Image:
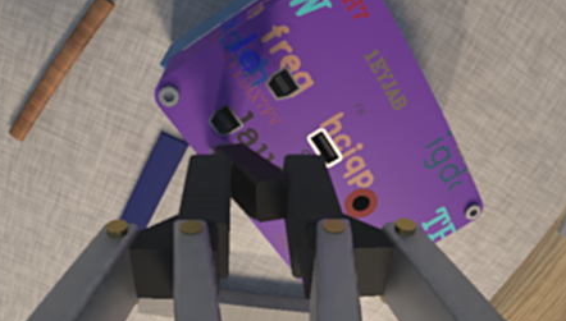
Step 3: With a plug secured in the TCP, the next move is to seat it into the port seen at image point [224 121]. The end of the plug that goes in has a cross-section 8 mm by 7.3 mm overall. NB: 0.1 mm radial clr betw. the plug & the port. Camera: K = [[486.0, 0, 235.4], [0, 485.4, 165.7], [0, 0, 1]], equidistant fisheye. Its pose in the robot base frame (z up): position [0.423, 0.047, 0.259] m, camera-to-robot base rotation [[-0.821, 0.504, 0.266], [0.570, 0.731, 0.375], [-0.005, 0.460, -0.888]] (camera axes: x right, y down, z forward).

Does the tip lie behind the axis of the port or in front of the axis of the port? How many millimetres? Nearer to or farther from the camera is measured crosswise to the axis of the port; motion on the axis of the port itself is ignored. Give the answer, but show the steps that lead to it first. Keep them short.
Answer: Tip at [220, 154], port at [224, 121]
Gap along the axis ≈ 3.3 mm
Pushed straight in, it lands at [220, 149]
Its miss has a component of 28.4 px away from the viewer
Scale that way ≈ 2.76 px/mm
Offset = 28.4 / 2.76 = 10.3 mm
=> behind, 10.3 mm

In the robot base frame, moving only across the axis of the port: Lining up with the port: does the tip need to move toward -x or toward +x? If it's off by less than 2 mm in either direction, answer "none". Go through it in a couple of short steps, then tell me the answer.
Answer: Move to the right ≈ 0.6 mm, along [-0.77, 0.63, 0.00]
Move away from the viewer ≈ -10.3 mm, along [0.63, 0.77, 0.00]
x: 0.6 × -0.77 + -10.3 × 0.63 = -7.0 mm
=> -x

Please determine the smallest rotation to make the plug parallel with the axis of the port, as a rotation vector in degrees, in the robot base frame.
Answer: [-1, 21, 0]

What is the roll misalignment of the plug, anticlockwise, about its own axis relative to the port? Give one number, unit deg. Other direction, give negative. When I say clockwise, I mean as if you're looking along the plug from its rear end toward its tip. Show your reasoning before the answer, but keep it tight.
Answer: Across its tip, its midline runs from [209, 155] to [231, 153]
Matched to the port, that would run from [211, 161] to [228, 147]
So it's rolled about 34° clockwise
=> -34

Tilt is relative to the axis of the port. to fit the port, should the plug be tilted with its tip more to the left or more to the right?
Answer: right

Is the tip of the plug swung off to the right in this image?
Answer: No.

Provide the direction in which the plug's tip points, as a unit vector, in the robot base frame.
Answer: [0.36, 0.01, -0.93]

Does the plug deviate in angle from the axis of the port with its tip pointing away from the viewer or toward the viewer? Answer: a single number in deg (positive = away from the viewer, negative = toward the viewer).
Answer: 14

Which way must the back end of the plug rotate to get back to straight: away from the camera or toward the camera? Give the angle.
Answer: Away from the camera, 14°

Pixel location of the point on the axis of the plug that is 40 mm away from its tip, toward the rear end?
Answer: [260, 189]

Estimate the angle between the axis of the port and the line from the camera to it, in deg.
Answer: 22°

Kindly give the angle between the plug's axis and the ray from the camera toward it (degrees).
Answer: 19°

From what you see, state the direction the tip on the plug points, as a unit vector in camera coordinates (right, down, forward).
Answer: [-0.28, -0.24, 0.93]
